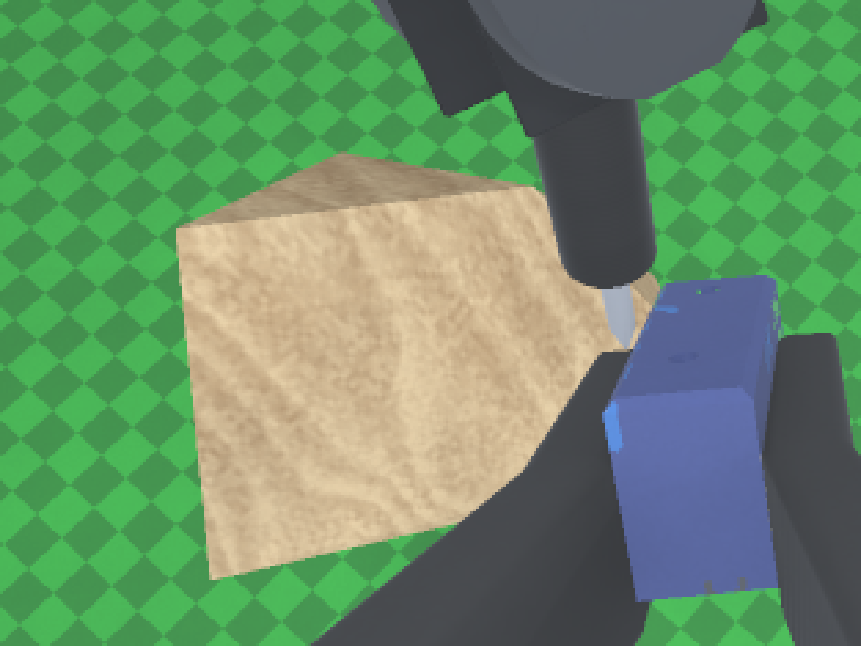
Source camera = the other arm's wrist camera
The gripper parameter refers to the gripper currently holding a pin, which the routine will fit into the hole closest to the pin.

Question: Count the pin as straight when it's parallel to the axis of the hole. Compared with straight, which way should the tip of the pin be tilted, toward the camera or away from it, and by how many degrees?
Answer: Toward the camera, 34°

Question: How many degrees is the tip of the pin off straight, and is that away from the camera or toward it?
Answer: 34°, away from the camera

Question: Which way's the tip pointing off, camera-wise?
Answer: Away from the camera.

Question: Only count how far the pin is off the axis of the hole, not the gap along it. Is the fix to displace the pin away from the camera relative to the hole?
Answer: Yes

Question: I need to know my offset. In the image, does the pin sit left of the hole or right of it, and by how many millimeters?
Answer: Left of it, 5 mm
